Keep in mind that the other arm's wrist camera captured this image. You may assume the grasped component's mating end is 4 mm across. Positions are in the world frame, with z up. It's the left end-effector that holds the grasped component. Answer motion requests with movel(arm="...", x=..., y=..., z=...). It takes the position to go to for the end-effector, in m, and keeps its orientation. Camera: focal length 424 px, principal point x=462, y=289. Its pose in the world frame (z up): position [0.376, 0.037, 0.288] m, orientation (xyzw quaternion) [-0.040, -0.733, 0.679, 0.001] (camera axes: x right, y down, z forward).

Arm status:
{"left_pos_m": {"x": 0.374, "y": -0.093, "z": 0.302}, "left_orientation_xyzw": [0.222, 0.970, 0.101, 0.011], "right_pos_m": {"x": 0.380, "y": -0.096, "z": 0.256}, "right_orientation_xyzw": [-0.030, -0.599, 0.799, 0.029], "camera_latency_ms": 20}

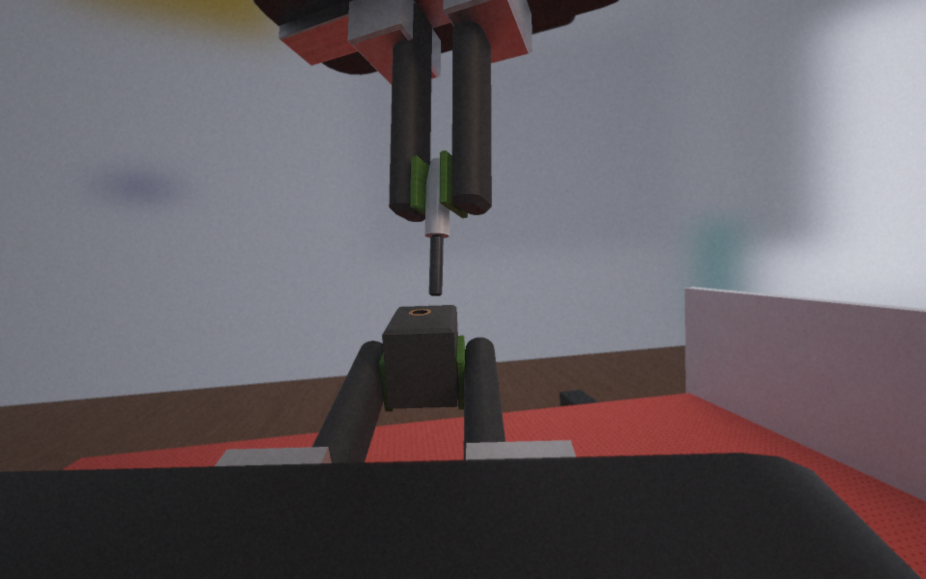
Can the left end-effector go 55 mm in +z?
movel(arm="left", x=0.374, y=-0.093, z=0.357)
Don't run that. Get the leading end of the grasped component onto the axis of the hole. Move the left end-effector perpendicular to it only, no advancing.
movel(arm="left", x=0.379, y=-0.095, z=0.302)
